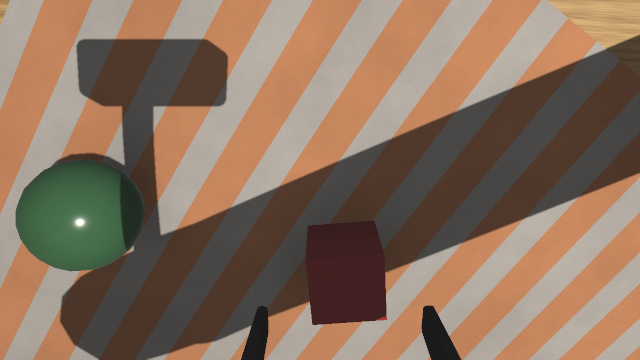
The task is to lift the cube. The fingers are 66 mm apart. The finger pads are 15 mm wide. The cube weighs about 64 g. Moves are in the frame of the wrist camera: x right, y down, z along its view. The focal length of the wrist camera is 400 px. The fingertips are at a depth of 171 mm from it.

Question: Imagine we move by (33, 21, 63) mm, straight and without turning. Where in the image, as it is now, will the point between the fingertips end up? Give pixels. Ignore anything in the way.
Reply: (394, 317)

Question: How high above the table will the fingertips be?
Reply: 30 mm

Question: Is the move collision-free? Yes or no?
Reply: No
